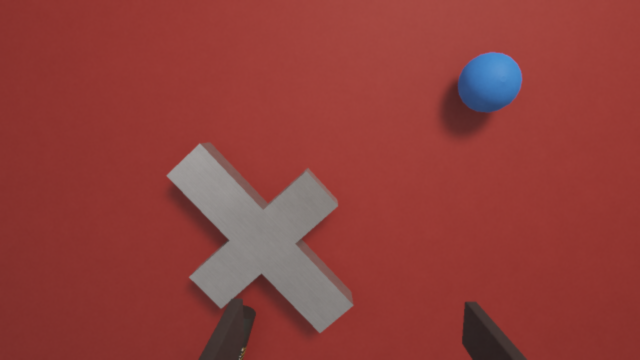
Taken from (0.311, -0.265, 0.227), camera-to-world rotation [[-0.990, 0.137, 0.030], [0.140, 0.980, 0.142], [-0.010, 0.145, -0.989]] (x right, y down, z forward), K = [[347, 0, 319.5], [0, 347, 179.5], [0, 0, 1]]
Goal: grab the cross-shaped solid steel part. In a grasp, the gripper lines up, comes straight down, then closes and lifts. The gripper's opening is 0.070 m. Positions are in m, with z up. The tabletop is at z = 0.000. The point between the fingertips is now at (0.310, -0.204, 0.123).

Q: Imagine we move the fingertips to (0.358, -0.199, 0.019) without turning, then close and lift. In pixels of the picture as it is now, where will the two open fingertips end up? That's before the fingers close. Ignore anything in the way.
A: (208, 245) and (319, 246)

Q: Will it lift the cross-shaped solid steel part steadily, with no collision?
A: No.
